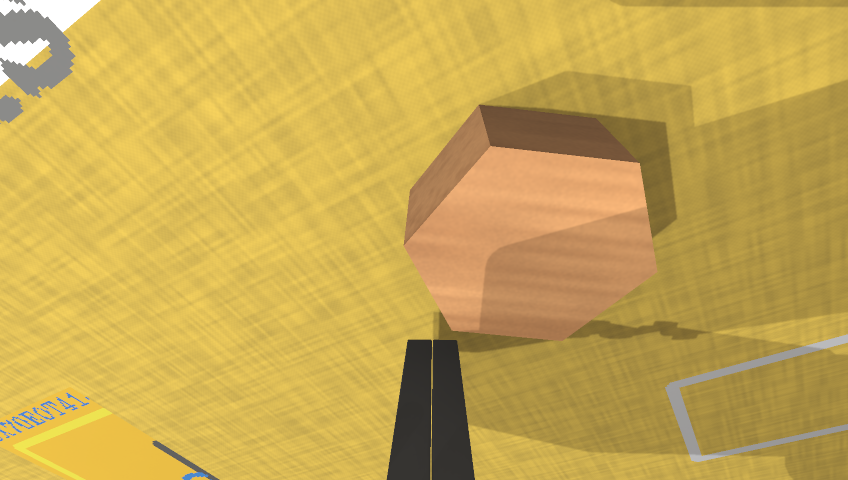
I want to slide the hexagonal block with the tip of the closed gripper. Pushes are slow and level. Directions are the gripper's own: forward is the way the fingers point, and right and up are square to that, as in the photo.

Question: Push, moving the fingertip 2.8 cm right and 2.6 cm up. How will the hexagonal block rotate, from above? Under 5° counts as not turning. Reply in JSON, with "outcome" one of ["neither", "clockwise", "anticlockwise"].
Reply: {"outcome": "anticlockwise"}

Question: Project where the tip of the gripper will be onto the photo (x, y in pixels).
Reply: (572, 285)
